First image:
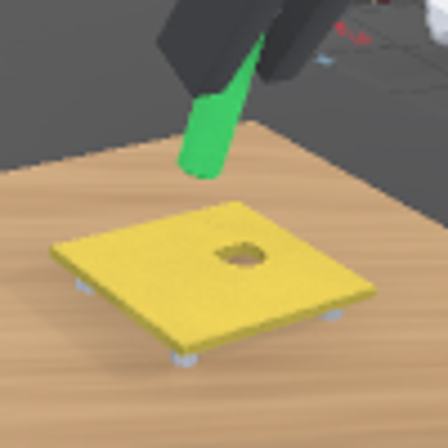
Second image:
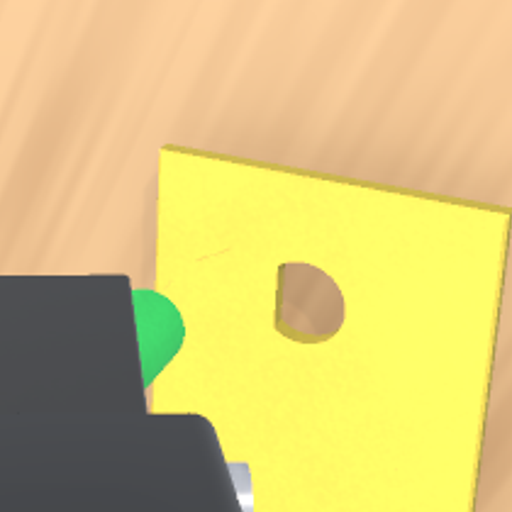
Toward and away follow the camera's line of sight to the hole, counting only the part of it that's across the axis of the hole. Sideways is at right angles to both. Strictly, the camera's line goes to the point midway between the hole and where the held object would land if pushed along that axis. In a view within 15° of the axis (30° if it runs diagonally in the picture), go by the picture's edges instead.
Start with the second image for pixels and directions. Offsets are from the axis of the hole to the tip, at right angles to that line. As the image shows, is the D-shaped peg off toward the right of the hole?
No

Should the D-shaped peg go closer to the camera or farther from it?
Closer

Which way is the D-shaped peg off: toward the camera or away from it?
Away from the camera, 9 mm.

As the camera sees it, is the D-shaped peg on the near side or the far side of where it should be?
the far side

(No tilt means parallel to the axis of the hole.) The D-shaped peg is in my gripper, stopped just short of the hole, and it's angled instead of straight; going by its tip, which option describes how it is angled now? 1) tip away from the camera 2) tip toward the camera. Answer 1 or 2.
1
